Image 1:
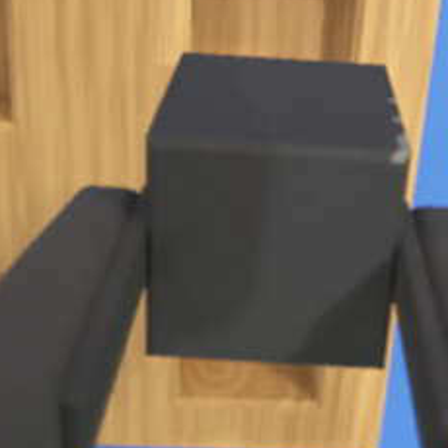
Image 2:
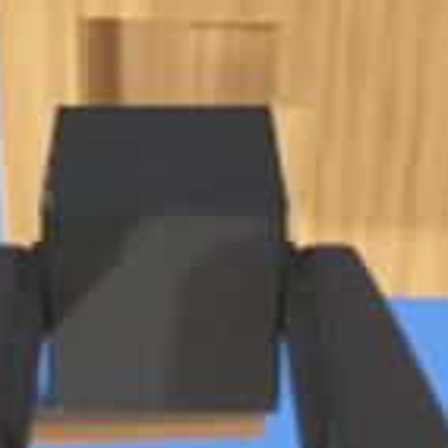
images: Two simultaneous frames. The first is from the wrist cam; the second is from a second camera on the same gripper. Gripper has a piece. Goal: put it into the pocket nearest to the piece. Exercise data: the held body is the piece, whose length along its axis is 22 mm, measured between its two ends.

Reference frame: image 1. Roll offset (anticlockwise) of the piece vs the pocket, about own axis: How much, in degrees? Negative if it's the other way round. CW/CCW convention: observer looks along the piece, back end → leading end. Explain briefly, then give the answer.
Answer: Across its leading end, its midline runs from (187, 142) to (368, 154)
Matched to the pocket, that would run from (188, 142) to (368, 155)
So it's rolled about 1° anticlockwise
Answer: 1

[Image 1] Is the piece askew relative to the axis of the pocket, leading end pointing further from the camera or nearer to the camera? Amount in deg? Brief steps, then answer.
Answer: If it were straight, the piece would be seen about 24° from end-on
It's seen about 24° from end-on
Its back end leans 24 - 24 = 0°
Answer: 0°

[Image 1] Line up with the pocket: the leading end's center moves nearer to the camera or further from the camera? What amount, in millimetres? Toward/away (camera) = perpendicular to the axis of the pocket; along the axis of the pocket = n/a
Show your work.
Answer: Image 1: leading end at (278, 148), pocket at (270, 64)
Image 2: leading end at (164, 199), pocket at (179, 112)
Let g be the gap along the axis, d the offset away from image 1's camera, and s the offset to the right in image 1
s ≈ 0.5 mm
In image 1 it looks 8.8 mm out along the axis: 0.32 g + 0.95 d - 0.01 s = 8.8
In image 2 it looks 8.5 mm out along the axis: 0.39 g - 0.91 d + 0.18 s = 8.5
Solving: g = 24.2 mm, d = 1.1 mm
Answer: nearer, 1.1 mm

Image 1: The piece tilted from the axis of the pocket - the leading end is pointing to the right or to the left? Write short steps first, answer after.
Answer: Leading end at (278, 148)
20 mm back along its center line: (272, 247)
If it were straight, that would be at (284, 248)
The difference has a component of 12.0 px to the left
At about 12.16 px/mm, that's 12.0 / 12.16 = 1.0 mm
Its back end leans asin(1.0 / 20) = 3° that way, so its leading end points to the right
Answer: right
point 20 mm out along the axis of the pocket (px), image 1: (272, 122)
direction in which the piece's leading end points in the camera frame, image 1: [0.01, -0.35, 0.94]
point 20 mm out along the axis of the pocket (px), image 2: (171, 189)
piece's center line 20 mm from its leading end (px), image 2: (164, 303)
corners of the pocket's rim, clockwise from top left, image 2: (85, 20), (277, 25), (268, 200), (88, 194)
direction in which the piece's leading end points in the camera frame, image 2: [0.00, -0.49, 0.87]
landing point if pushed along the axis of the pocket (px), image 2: (174, 104)
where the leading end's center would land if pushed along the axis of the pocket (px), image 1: (274, 72)
